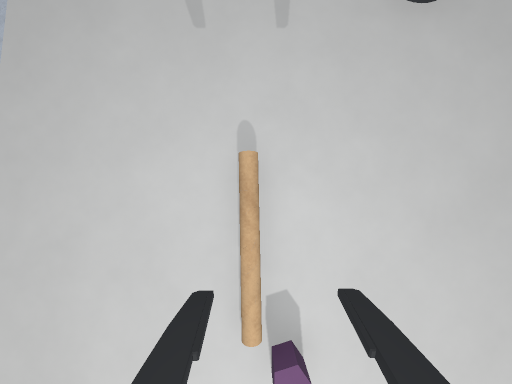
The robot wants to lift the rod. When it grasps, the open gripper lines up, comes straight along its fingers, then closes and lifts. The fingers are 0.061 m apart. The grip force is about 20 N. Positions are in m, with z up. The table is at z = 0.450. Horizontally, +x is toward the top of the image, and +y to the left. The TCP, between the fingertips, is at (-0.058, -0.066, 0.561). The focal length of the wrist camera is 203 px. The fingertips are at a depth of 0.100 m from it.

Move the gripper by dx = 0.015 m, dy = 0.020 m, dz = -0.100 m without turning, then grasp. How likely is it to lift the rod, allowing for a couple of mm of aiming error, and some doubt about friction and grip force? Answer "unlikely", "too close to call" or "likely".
too close to call
